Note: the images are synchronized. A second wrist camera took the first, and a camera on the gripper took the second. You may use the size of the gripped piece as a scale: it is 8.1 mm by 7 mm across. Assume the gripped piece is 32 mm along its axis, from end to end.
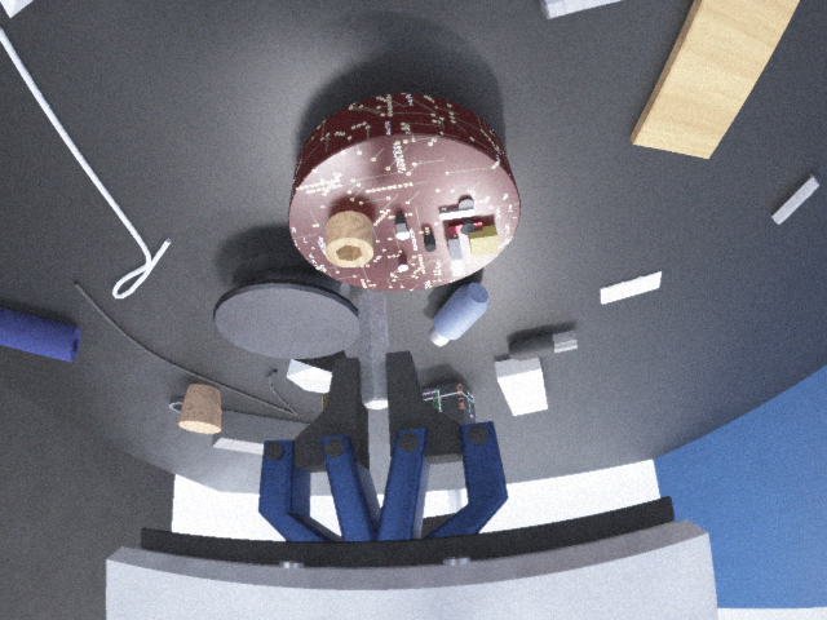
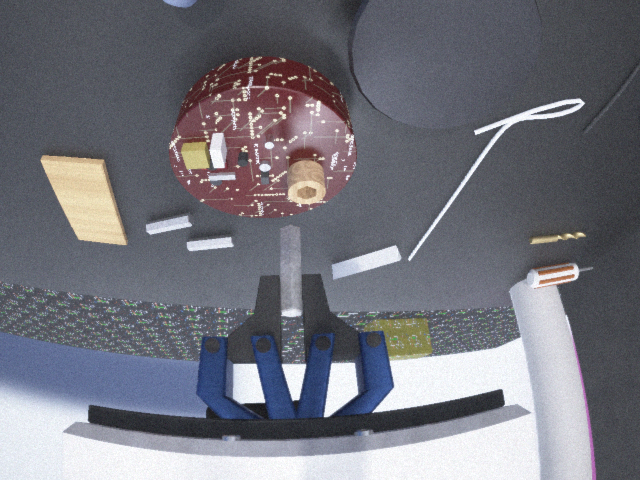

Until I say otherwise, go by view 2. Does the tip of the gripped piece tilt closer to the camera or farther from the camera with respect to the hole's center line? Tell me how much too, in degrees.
0°
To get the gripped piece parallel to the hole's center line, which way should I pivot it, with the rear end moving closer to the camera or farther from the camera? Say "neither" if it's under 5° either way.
neither
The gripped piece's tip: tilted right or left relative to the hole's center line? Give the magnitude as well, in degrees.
right, 1°
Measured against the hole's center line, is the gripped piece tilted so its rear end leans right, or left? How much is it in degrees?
left, 1°
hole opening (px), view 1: [349, 253]
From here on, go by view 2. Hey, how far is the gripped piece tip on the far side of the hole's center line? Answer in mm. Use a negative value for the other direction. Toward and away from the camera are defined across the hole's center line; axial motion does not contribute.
-0.1
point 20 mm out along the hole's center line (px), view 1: [348, 309]
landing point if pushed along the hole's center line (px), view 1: [370, 249]
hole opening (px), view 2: [306, 193]
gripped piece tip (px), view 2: [290, 229]
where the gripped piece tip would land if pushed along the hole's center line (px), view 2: [289, 193]
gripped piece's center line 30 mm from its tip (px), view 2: [291, 308]
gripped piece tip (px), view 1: [372, 296]
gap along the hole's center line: 16.8 mm
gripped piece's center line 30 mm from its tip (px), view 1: [377, 397]
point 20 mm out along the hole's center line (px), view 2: [309, 236]
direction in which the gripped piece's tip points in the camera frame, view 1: [-0.07, -0.85, 0.53]
